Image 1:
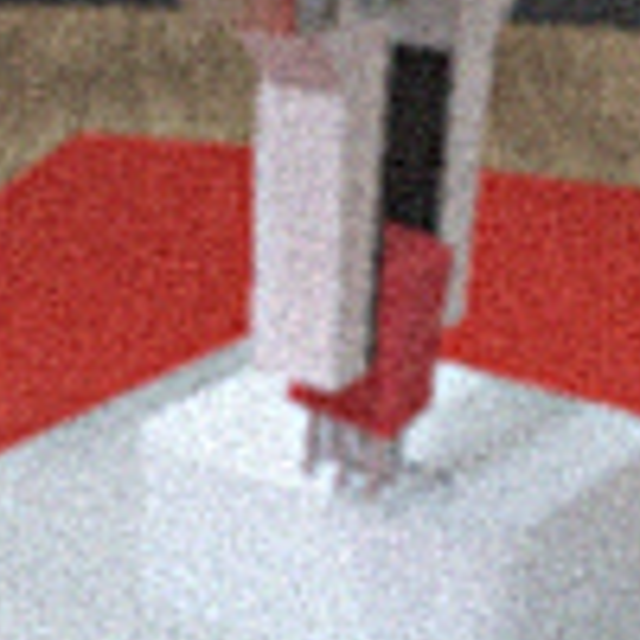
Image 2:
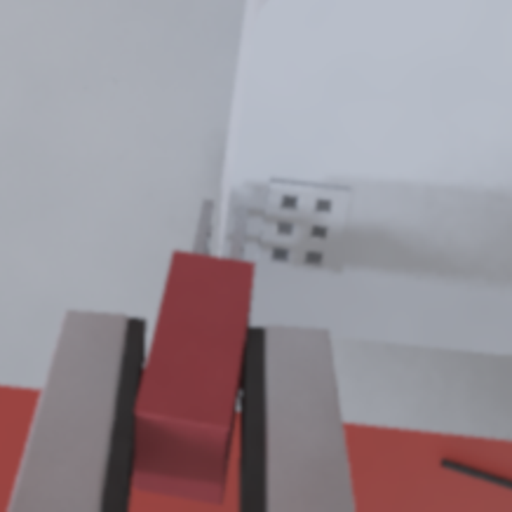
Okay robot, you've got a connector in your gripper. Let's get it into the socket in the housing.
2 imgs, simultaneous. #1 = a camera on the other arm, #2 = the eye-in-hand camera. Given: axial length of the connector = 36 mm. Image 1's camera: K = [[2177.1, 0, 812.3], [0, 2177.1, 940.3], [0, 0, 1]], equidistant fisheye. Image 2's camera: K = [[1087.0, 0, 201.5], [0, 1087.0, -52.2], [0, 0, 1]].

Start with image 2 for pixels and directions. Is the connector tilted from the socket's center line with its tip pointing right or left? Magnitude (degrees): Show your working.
Tip at x=224, y=229
30 mm back along its center line: x=188, y=413
If it were straight, that would be at x=216, y=397
The difference has a component of 29.1 px left
At about 8.12 px/mm, that's 29.1 / 8.12 = 3.6 mm
Its rear end leans asin(3.6 / 30) = 7° that way, so its tip points right
Answer: Right, 7°
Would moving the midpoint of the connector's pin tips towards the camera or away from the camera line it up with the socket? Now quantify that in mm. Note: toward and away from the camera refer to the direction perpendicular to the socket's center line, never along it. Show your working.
Image 2: tip at x=224, y=229, socket at x=302, y=231
Image 1: tip at x=350, y=479, socket at x=402, y=474
Let g be the gap along the axis, d the offset away from image 2's camera, and s the offset to the right in image 2
s ≈ -11.6 mm
In image 2 it looks -0.6 mm out along the axis: 0.66 g + 0.75 d + 0.04 s = -0.6
In image 1 it looks -1.1 mm out along the axis: 0.92 g - 0.16 d + 0.36 s = -1.1
Solving: g = 2.9 mm, d = -2.7 mm
Answer: Away, 2.7 mm
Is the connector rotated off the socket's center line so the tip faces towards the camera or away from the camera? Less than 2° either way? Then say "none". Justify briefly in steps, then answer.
Tip at x=224, y=229
30 mm back along its center line: x=188, y=413
If it were straight, that would be at x=216, y=397
The difference has a component of 19.2 px away from the camera
At about 5.71 px/mm, that's 19.2 / 5.71 = 3.4 mm
Its rear end leans asin(3.4 / 30) = 7° that way, so its tip points towards the camera
Answer: Towards
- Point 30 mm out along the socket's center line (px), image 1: x=417, y=271
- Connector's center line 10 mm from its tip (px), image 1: x=357, y=416
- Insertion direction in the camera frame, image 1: [-0.15, 0.81, 0.56]
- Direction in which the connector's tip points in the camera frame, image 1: [-0.22, 0.71, 0.67]
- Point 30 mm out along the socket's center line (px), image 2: x=310, y=395
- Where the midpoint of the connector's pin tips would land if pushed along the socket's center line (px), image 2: x=224, y=216
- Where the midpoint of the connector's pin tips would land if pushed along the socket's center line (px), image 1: x=349, y=499
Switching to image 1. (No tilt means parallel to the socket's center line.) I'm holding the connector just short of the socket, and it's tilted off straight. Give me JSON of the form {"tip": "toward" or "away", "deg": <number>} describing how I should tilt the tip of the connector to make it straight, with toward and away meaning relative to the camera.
{"tip": "toward", "deg": 9}
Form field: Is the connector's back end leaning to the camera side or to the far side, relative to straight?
The back end leans 9° to the camera side.
